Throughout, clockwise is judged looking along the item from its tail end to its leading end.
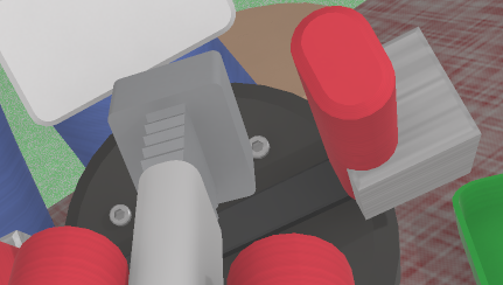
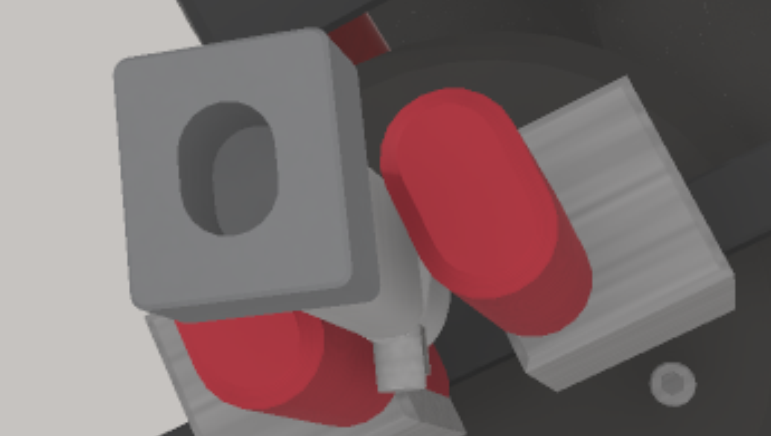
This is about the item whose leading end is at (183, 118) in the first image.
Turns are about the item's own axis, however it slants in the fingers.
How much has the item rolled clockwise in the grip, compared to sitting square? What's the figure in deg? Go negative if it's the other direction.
-19
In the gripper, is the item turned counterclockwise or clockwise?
counterclockwise
